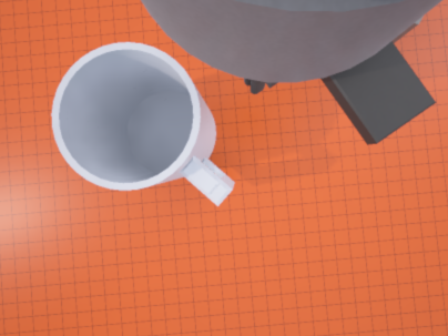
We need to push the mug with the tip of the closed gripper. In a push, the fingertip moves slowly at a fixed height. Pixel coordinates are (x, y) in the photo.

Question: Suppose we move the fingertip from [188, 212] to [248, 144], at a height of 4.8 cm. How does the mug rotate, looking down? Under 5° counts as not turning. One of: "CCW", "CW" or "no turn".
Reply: CCW
